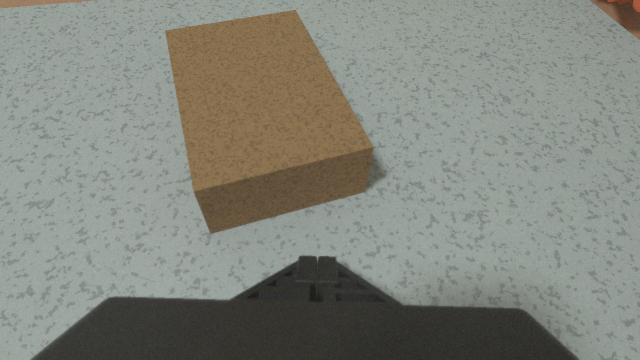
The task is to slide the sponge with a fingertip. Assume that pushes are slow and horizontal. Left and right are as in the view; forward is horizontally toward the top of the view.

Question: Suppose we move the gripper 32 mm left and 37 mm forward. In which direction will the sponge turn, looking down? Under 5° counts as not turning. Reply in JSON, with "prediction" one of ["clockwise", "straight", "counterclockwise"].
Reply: {"prediction": "clockwise"}
